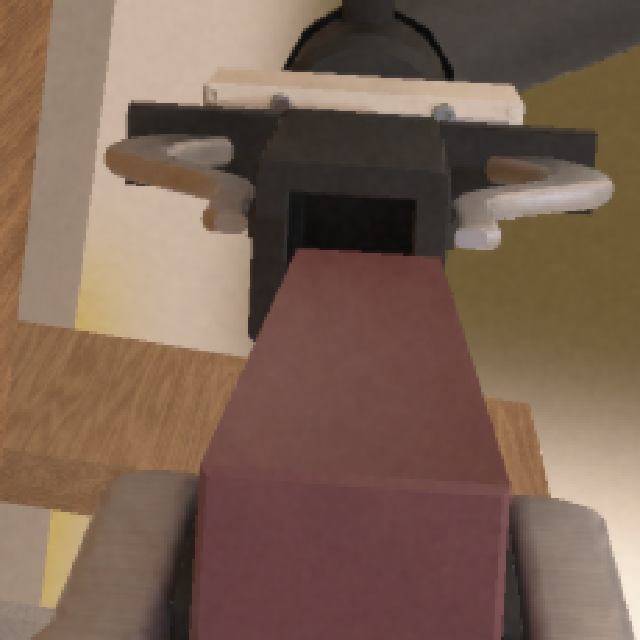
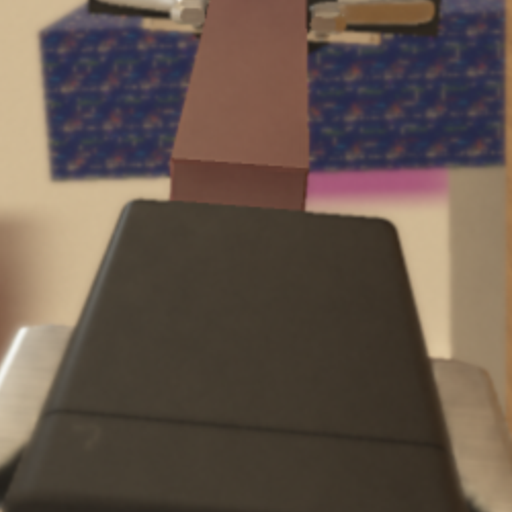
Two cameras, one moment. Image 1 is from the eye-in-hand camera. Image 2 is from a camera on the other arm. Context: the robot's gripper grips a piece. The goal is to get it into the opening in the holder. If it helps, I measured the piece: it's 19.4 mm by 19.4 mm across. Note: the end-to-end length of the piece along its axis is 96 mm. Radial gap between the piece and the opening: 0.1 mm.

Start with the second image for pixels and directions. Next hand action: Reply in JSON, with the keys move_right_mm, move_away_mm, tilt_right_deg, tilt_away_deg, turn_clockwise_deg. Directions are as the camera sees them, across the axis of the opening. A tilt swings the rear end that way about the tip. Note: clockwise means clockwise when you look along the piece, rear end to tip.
{"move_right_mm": 3.2, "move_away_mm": -0.8, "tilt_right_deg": 0, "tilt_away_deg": 8, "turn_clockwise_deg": 0}
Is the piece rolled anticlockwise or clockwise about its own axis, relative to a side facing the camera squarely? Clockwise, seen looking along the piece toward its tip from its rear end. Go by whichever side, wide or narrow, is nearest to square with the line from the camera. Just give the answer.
Clockwise
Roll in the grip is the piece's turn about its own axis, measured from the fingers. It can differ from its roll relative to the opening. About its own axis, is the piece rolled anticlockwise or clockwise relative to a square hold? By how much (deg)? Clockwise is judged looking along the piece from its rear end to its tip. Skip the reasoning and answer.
0°
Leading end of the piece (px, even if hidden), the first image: (364, 323)
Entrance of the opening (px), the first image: (348, 258)
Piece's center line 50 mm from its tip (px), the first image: (358, 426)
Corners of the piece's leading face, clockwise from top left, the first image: (301, 252), (436, 260), (427, 395), (293, 386)
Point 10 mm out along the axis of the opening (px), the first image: (346, 277)
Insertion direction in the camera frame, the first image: [0.03, -0.14, 0.99]
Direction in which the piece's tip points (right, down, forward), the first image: [0.02, -0.01, 1.00]
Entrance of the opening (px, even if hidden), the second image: (251, 329)
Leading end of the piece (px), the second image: (235, 224)
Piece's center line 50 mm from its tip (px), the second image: (251, 77)
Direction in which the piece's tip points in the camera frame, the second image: [-0.08, 0.40, -0.91]
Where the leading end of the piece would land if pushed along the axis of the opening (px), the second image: (222, 332)
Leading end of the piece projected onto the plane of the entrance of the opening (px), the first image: (368, 263)
